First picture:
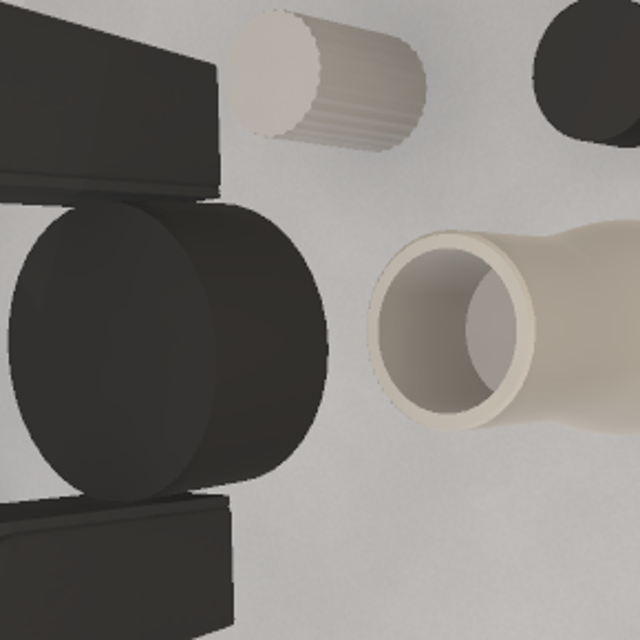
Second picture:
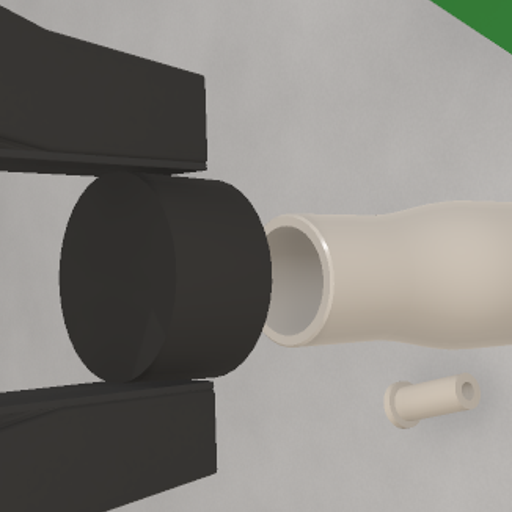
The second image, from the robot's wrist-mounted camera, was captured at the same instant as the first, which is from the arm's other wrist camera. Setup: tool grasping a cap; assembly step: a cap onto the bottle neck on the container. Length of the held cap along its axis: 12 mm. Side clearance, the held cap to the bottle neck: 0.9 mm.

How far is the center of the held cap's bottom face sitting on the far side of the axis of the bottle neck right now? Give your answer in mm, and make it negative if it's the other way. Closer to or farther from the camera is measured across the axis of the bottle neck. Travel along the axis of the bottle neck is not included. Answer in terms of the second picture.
-8.3
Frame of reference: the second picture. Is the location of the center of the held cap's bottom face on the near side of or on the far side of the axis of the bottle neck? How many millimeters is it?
Near side, 8.3 mm
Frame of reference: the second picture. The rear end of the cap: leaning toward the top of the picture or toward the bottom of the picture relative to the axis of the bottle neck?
Up
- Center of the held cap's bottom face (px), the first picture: (222, 343)
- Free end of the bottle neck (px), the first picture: (445, 331)
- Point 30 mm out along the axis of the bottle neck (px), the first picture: (196, 335)
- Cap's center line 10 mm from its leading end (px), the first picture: (126, 351)
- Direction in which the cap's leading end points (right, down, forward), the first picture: [0.63, -0.10, 0.77]
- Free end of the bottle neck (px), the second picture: (286, 281)
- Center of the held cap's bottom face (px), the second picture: (208, 279)
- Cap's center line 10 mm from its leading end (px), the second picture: (130, 277)
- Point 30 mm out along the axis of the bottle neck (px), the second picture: (70, 288)
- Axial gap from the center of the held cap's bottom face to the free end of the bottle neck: 18.0 mm
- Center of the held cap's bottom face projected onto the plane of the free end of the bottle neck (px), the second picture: (332, 275)
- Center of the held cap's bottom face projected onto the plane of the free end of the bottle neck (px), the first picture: (363, 340)
